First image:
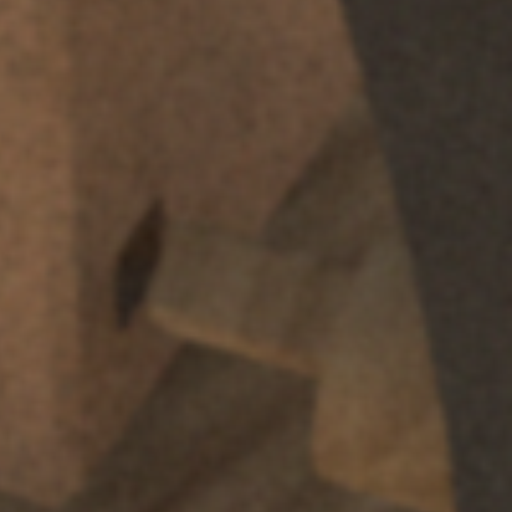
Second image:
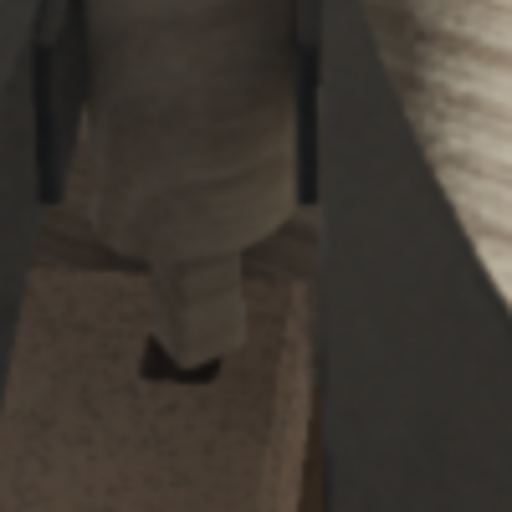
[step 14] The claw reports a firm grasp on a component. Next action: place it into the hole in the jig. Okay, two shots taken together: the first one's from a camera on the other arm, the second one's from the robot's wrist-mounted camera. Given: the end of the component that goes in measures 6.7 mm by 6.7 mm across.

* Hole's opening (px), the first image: (140, 263)
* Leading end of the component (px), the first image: (172, 273)
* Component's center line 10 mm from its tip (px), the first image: (312, 316)
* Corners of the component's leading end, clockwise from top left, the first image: (176, 211), (203, 239), (168, 333), (140, 308)
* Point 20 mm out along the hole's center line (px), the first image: (421, 348)
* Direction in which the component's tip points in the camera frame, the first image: [-0.89, -0.29, 0.36]
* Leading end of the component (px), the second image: (197, 339)
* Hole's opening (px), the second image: (182, 356)
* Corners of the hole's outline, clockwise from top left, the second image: (151, 329), (225, 333), (215, 383), (137, 379)
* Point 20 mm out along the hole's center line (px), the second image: (176, 166)
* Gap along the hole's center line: 0.32 cm
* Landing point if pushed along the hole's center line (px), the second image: (198, 368)
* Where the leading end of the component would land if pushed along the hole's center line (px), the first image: (128, 260)
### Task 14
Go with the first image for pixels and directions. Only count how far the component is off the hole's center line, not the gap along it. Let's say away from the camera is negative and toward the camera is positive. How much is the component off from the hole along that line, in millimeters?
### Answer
+2.5 mm
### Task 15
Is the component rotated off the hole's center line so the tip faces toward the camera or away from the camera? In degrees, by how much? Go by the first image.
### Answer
1° away
